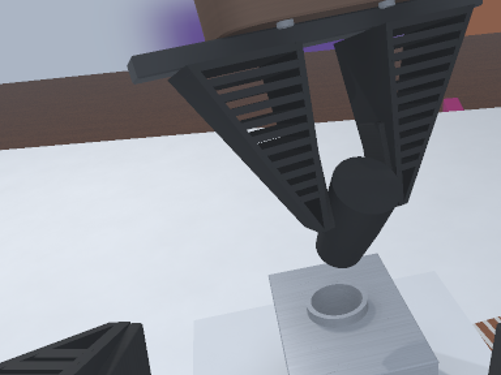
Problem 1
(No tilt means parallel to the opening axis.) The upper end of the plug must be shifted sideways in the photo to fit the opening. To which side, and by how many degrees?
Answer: Left, 16°

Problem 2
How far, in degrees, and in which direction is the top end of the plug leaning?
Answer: 16° to the right

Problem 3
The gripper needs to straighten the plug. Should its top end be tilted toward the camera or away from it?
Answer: away

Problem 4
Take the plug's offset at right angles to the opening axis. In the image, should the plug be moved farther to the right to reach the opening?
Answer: No

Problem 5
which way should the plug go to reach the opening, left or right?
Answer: left

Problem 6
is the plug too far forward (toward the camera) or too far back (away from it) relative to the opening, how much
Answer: too far forward, 5.2 mm

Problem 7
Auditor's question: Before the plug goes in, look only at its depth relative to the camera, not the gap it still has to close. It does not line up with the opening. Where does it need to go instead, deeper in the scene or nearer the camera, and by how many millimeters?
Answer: Deeper in the scene, 5.2 mm

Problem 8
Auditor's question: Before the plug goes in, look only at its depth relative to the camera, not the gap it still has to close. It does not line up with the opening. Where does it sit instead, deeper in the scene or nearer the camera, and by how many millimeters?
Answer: Nearer the camera, 5.2 mm
